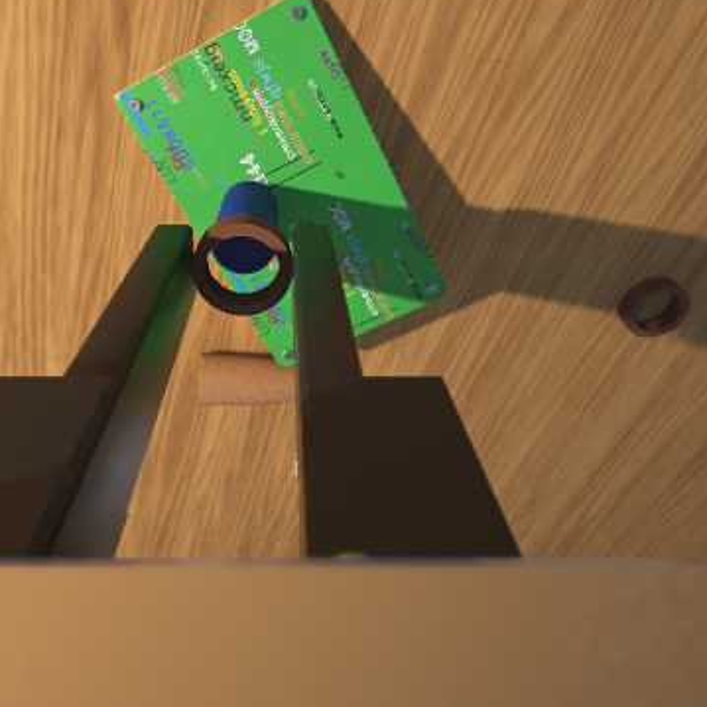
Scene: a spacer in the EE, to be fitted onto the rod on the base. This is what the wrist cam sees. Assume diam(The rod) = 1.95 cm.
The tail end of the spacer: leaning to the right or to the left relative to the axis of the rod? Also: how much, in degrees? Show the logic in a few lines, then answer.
Leading end at (243, 260)
10 mm back along its center line: (241, 274)
If it were straight, that would be at (241, 274)
The difference has a component of 0.0 px to the left
At about 3.67 px/mm, that's 0.0 / 3.67 = 0.0 mm
Its tail end leans asin(0.0 / 10) = 0° that way
Answer: 0°
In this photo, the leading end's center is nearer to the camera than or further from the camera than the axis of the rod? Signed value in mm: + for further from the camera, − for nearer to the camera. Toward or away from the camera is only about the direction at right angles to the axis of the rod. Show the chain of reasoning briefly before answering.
Leading end at (243, 260), rod at (243, 245)
Gap along the axis ≈ 1.1 mm
Pushed straight on, it lands at (244, 258)
Its miss has a component of 12.8 px further from the camera
Scale that way ≈ 3.19 px/mm
Offset = 12.8 / 3.19 = 4.0 mm
Answer: +4.0
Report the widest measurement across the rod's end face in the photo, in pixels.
58
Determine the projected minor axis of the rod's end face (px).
53
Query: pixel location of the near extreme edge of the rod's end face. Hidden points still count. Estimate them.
(247, 218)
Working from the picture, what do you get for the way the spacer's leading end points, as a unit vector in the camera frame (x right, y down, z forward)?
[0.00, -0.36, 0.93]
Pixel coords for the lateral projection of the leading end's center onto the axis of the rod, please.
(242, 247)
